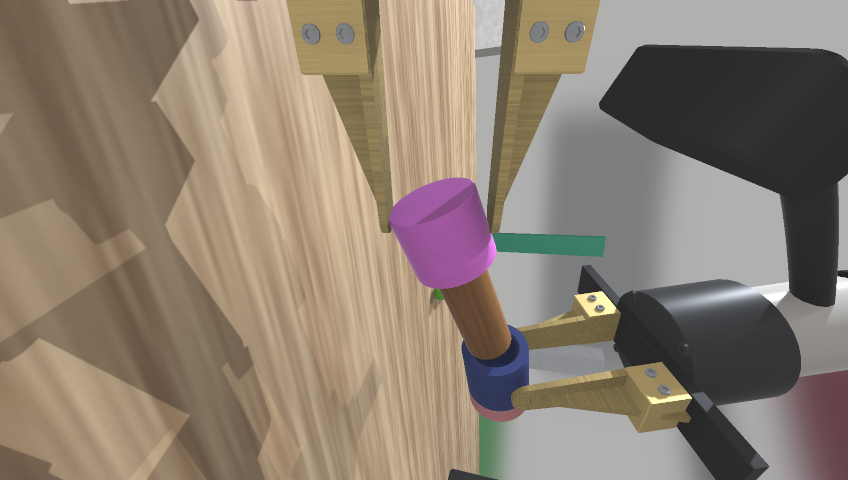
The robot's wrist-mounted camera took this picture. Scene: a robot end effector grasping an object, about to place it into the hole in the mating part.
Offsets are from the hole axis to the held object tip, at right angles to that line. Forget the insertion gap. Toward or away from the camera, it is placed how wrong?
Too far away from the camera
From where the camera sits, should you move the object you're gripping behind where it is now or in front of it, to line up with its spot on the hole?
In front
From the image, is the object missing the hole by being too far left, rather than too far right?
Yes
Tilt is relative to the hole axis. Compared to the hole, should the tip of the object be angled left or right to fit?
Left.
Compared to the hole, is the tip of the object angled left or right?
Right.
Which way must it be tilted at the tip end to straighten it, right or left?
left
